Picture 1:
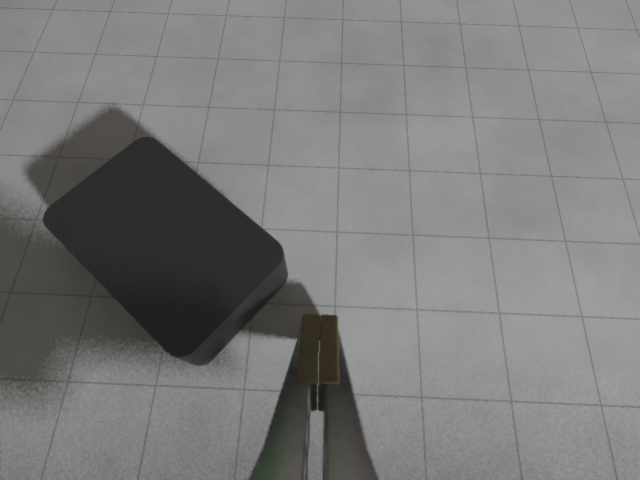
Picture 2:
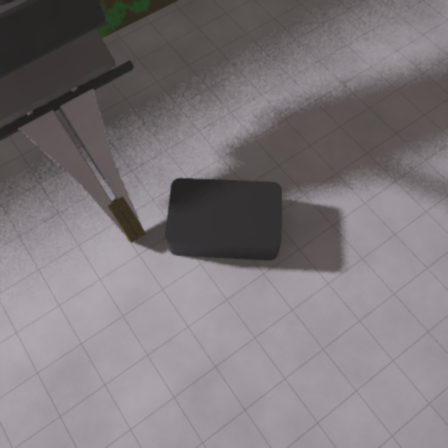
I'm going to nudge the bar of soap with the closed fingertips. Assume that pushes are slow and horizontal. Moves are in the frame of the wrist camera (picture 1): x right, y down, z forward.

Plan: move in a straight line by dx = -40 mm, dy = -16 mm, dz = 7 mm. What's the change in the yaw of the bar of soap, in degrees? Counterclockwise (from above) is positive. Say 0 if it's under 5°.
0

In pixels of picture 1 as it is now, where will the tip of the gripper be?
[222, 285]
